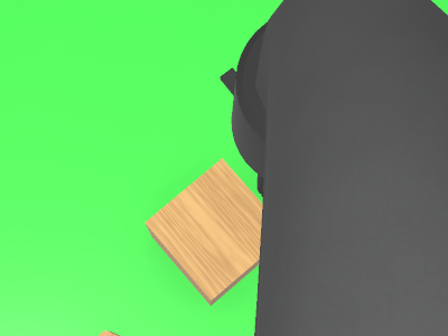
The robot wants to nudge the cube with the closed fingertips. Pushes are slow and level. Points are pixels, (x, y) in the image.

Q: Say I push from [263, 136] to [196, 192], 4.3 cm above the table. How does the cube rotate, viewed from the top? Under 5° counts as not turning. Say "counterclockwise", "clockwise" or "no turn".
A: counterclockwise
